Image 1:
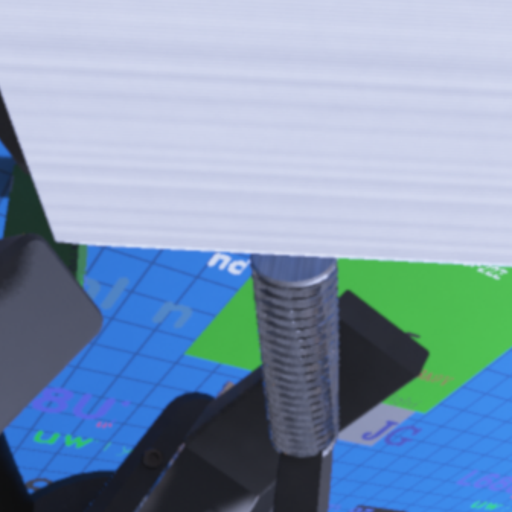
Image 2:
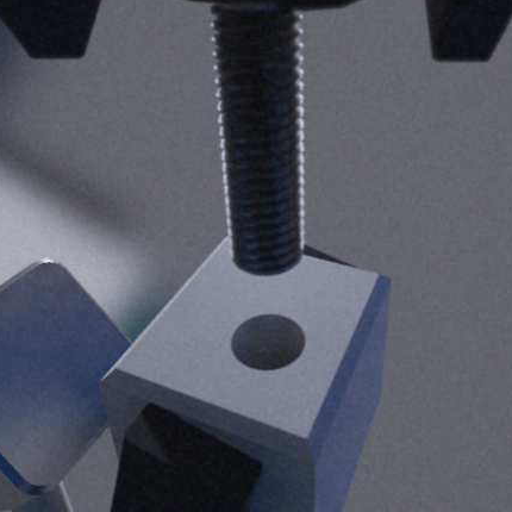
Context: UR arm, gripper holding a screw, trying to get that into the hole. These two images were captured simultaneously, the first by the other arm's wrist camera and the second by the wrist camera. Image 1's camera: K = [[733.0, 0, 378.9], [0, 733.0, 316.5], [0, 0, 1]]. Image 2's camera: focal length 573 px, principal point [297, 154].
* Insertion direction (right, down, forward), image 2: [0.01, 0.88, 0.47]
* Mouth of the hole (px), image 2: [268, 340]
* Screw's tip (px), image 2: [267, 254]
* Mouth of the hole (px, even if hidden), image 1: [284, 128]
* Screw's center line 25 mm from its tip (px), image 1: [301, 393]
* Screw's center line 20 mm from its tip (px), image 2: [261, 118]
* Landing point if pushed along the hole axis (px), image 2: [270, 340]
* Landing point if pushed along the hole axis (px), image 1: [286, 126]
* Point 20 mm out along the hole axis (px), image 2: [263, 229]
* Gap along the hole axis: 16 mm
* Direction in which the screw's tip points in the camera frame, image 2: [0.01, 0.88, 0.47]

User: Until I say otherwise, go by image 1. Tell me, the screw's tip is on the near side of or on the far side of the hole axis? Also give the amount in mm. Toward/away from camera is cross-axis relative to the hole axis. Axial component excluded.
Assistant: 0 mm
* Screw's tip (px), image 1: [293, 253]
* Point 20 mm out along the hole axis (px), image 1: [294, 282]
